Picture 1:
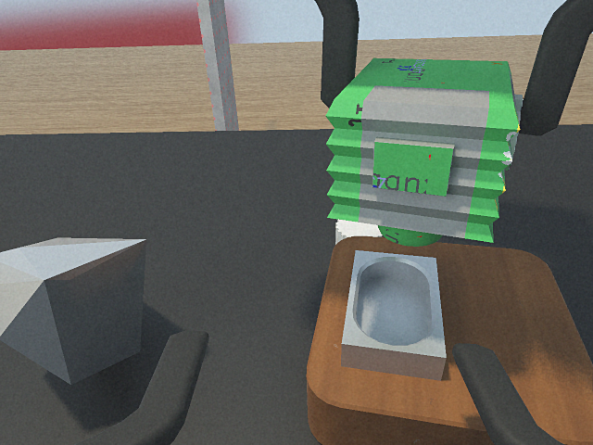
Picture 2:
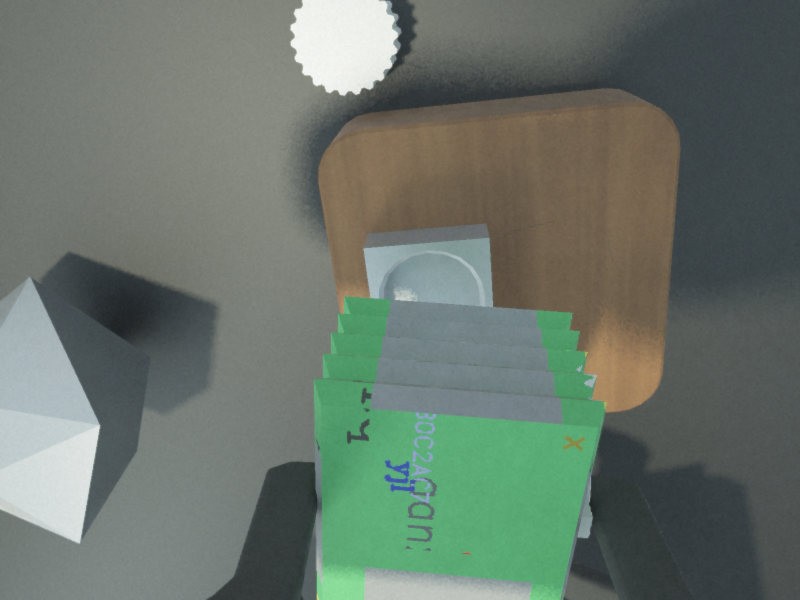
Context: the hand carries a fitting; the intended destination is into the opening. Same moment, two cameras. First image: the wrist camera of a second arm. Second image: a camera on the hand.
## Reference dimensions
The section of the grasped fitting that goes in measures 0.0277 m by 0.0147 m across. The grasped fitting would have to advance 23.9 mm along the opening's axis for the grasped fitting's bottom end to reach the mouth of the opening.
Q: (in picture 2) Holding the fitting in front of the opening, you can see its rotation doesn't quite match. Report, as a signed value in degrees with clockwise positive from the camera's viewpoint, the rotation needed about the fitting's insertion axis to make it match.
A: -9 degrees
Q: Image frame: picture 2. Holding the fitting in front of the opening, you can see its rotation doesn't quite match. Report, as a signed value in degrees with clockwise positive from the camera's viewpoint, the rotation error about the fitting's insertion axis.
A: +9 degrees
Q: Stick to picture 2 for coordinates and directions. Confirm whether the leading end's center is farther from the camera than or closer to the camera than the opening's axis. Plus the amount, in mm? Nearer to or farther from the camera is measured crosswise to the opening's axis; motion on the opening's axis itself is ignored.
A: 2.8 mm closer
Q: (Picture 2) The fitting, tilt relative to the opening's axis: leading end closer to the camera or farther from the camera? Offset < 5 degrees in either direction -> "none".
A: none
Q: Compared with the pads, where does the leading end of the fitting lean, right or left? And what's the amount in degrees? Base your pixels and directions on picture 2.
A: 3 degrees right
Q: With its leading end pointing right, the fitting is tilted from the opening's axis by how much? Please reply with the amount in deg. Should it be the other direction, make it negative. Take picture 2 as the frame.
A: 1
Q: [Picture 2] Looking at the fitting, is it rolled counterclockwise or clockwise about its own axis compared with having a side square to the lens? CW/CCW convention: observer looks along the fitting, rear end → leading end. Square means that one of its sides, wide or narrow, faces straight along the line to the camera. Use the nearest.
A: clockwise
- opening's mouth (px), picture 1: x=394, y=295
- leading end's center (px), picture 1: x=414, y=214
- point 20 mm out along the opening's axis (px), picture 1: x=401, y=233
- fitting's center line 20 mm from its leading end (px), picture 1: x=423, y=132
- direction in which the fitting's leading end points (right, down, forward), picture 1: [0.05, 0.84, 0.54]
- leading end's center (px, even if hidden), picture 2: x=447, y=385
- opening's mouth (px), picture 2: x=434, y=329
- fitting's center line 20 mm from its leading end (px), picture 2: x=446, y=468
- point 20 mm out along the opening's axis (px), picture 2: x=433, y=386
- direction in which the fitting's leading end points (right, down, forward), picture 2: [0.07, -0.43, 0.90]
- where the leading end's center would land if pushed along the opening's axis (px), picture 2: x=446, y=317
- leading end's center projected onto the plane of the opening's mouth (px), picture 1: x=403, y=290
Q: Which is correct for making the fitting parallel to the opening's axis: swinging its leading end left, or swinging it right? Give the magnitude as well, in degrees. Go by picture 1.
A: 1 degree left
